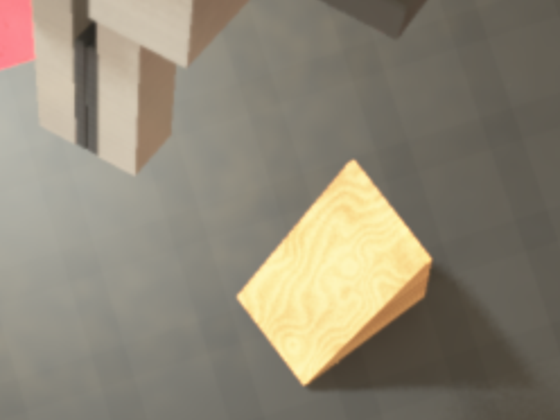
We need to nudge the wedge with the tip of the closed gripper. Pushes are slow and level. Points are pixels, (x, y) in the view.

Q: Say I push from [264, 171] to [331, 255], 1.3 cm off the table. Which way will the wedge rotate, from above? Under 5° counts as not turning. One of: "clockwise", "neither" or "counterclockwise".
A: neither
